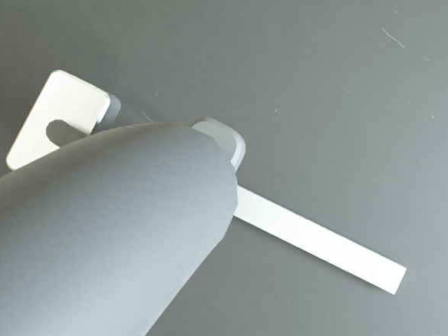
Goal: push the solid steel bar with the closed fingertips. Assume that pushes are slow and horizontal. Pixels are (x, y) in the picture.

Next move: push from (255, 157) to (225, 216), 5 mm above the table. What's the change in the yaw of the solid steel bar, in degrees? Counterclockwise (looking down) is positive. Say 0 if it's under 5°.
21
